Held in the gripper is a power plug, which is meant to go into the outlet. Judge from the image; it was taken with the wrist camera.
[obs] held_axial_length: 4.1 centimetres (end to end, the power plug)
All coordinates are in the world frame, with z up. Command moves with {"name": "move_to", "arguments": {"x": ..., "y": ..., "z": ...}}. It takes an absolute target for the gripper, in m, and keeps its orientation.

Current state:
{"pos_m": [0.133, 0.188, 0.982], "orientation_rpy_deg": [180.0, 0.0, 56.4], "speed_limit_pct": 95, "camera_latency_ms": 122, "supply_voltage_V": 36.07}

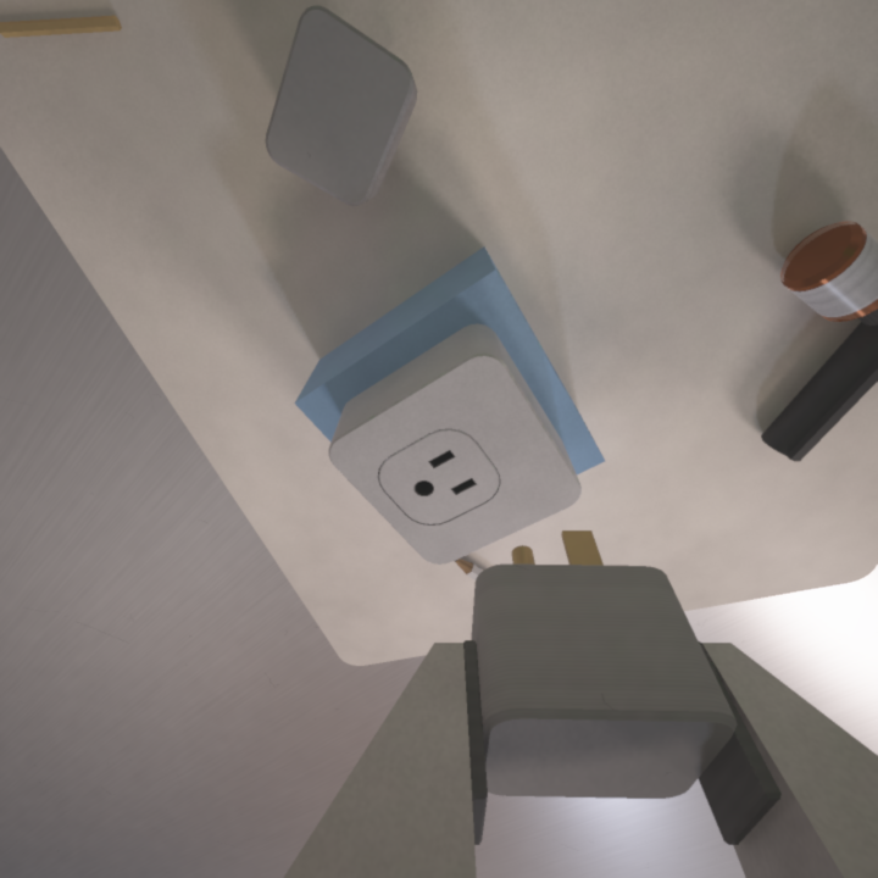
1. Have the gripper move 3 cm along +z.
{"name": "move_to", "arguments": {"x": 0.133, "y": 0.188, "z": 1.012}}
